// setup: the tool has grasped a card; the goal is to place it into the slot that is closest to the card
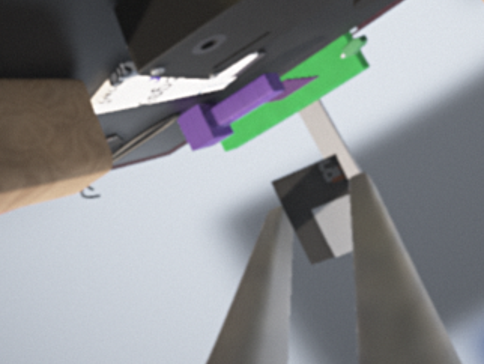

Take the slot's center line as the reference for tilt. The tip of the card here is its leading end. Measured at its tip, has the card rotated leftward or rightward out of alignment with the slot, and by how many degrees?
Rightward, 4°
